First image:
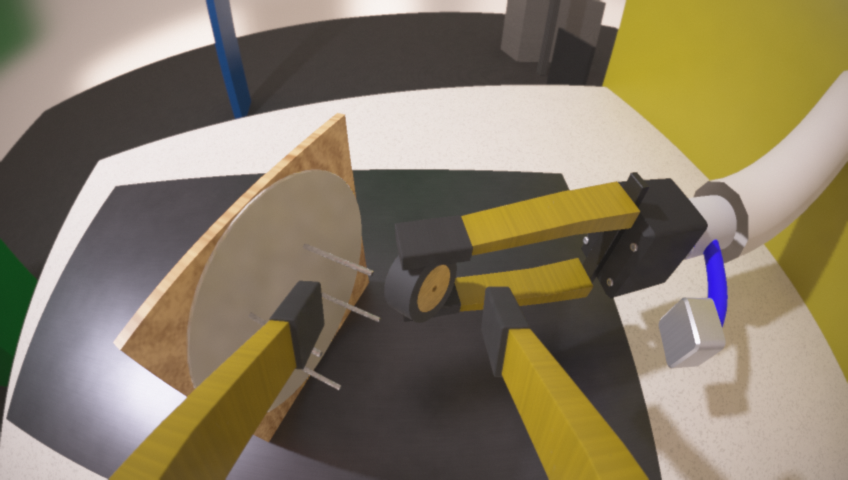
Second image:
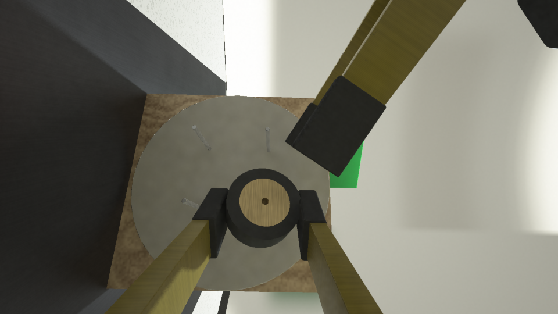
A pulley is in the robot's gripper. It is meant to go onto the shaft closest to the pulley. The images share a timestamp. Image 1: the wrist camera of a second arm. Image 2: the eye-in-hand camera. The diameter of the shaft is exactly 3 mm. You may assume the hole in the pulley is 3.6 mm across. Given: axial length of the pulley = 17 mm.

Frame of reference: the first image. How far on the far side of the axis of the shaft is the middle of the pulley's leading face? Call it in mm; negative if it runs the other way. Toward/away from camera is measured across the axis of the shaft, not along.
5.7
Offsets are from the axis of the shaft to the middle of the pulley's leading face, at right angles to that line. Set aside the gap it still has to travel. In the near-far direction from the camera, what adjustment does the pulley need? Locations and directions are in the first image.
Move it nearer the camera.
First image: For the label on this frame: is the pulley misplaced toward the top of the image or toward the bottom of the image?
Top
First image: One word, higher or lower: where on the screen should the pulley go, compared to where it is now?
lower
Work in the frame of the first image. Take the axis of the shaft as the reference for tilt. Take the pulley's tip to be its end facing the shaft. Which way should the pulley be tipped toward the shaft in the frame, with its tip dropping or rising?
dropping
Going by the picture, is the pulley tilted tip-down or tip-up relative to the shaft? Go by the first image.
tip-up
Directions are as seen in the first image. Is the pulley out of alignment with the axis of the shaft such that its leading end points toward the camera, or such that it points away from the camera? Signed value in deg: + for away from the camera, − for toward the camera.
18
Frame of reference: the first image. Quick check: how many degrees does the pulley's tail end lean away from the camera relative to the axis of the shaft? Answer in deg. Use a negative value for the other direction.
-18
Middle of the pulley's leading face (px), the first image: (409, 275)
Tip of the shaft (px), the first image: (372, 273)
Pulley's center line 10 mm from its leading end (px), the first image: (424, 283)
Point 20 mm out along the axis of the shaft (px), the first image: (408, 287)
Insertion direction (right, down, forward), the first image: [-0.92, -0.32, 0.24]
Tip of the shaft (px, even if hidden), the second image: (264, 202)
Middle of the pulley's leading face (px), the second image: (259, 213)
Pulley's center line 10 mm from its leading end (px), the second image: (262, 206)
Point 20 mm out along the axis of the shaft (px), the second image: (263, 197)
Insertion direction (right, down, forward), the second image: [-0.02, 0.31, 0.95]
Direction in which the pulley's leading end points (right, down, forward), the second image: [-0.22, 0.53, 0.82]
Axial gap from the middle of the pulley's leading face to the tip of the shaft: 16.7 mm
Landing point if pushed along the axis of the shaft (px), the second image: (261, 215)
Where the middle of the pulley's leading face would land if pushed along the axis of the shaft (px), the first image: (380, 264)
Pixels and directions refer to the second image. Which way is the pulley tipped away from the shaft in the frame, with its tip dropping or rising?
dropping
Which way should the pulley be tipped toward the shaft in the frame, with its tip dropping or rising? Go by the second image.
rising
